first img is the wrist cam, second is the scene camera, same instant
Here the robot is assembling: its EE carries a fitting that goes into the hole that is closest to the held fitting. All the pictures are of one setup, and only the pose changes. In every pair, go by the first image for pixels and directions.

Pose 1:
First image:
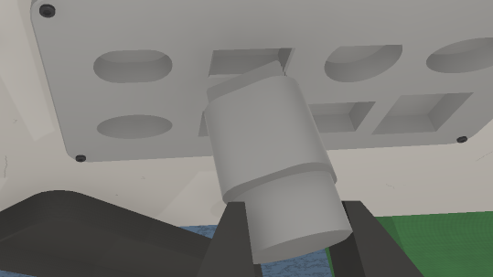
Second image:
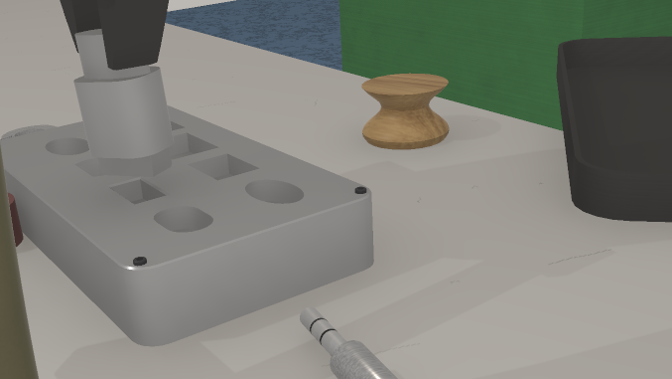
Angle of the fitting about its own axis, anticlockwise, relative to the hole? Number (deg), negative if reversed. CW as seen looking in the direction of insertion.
29.9
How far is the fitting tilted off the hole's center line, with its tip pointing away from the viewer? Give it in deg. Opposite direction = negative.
0.7
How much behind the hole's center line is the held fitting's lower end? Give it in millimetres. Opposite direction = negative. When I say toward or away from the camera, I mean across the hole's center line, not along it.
-1
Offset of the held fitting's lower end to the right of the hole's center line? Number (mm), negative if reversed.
-2
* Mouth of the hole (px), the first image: [250, 63]

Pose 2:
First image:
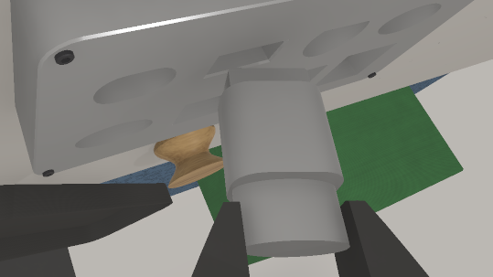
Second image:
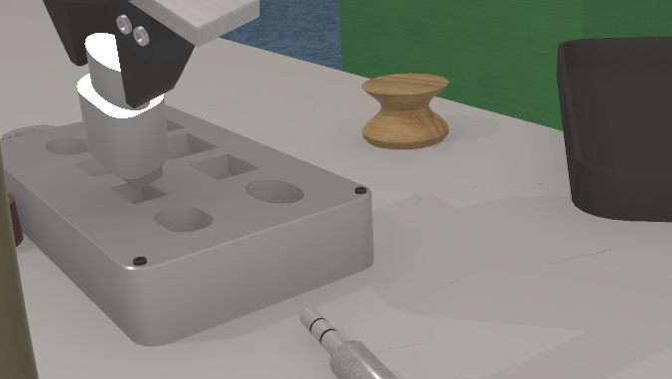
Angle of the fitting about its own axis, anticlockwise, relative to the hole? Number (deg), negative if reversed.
11.0
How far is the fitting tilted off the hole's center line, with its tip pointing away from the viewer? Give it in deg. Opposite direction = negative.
19.1
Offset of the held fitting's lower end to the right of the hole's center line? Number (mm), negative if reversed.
2
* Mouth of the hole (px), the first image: [246, 59]
